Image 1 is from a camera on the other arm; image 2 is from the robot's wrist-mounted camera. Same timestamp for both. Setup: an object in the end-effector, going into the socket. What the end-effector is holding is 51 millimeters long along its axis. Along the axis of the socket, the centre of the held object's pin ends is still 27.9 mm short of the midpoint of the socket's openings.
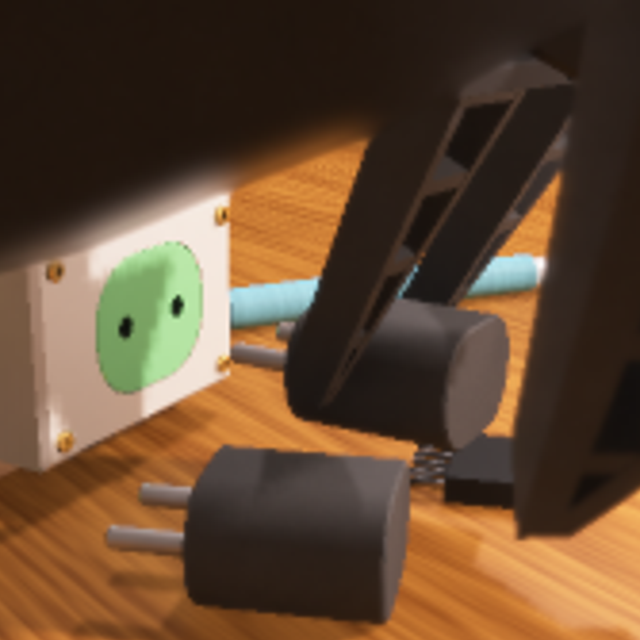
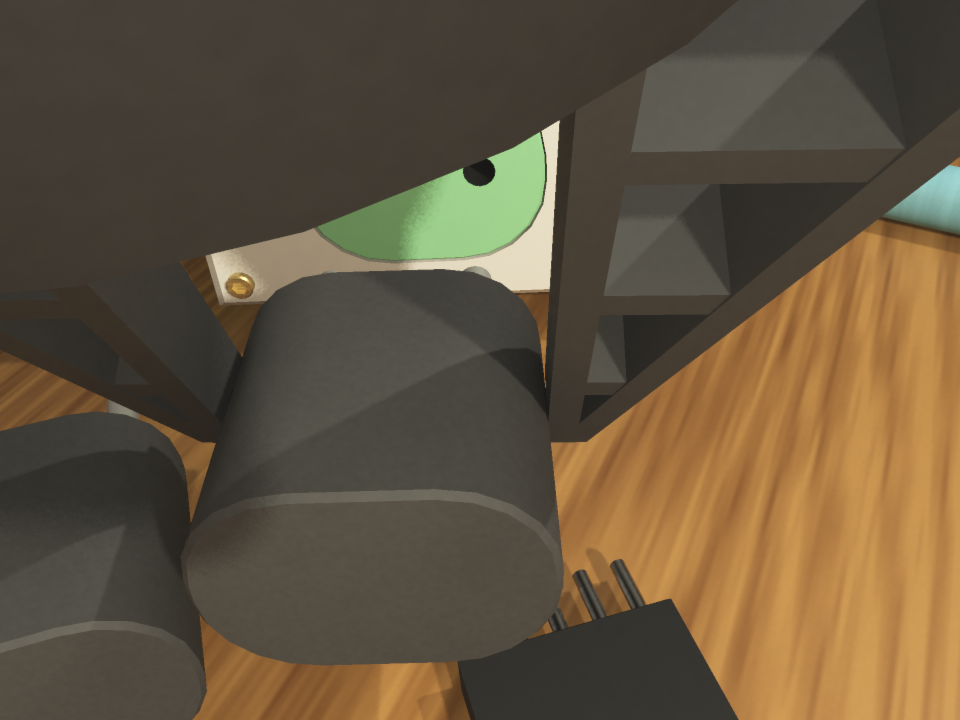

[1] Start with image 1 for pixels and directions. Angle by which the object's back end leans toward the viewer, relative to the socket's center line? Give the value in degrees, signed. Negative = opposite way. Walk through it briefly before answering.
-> If it were straight, the object would be seen about 59° from end-on
It's seen about 61° from end-on
Its back end leans 61 - 59 = 2° away from the viewer, so its leading end points toward the viewer
Answer: -2
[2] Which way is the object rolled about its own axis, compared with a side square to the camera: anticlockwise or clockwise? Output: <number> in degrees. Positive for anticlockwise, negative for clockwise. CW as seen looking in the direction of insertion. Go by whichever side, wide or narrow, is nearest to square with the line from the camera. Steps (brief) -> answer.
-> Across its leading end, its midline runs from (257, 351) to (257, 332)
Square to the camera, that would run from (255, 351) to (259, 332)
So it's rolled about 19° anticlockwise
Answer: 19
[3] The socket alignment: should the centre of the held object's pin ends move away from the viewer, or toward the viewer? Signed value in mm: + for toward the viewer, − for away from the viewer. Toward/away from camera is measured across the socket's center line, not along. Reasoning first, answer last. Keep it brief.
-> Image 1: leading end at (257, 342), socket at (152, 317)
Image 2: leading end at (404, 280), socket at (418, 174)
Let g be the gap along the axis, d the offset away from image 1's camera, and s the offset downward in image 1
s ≈ 1.3 mm
In image 1 it looks 23.0 mm out along the axis: 0.81 g + 0.58 d = 23.0
In image 2 it looks 0.3 mm across the axis (right is positive): 0.99 d - 0.11 s = 0.3
Solving: g = 28.1 mm, d = 0.4 mm
Answer: 0.4
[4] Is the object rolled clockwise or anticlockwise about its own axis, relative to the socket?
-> Clockwise
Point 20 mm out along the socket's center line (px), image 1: (226, 330)
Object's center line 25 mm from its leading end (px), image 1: (362, 361)
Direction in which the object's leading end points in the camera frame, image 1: [-0.89, -0.18, 0.42]
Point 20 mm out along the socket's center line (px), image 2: (408, 240)
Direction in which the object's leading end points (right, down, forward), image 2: [-0.01, -0.62, 0.78]
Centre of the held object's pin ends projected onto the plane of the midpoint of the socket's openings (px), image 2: (419, 182)
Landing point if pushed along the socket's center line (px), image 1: (152, 322)
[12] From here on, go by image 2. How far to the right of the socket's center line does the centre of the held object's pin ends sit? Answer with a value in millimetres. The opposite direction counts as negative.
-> 0.3
